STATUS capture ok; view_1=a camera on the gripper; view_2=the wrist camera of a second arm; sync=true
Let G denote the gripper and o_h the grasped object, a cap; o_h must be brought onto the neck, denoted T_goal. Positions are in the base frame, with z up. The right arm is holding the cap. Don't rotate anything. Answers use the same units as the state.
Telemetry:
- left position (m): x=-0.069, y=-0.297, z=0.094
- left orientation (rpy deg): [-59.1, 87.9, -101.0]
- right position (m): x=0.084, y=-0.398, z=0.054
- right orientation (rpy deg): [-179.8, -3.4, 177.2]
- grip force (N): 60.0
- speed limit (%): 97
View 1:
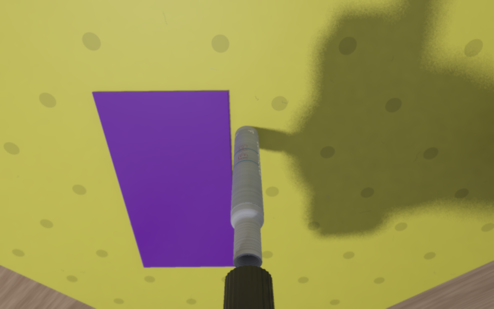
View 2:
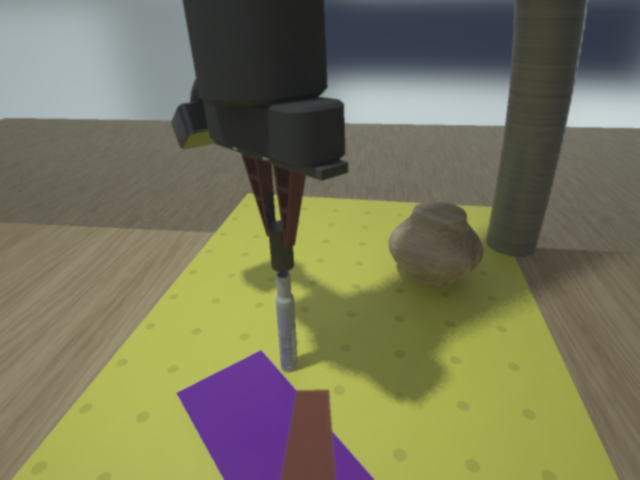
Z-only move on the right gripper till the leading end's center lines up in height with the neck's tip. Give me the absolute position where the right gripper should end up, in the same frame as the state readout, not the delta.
x=0.084, y=-0.398, z=0.047
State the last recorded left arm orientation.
[-59.1, 87.9, -101.0]
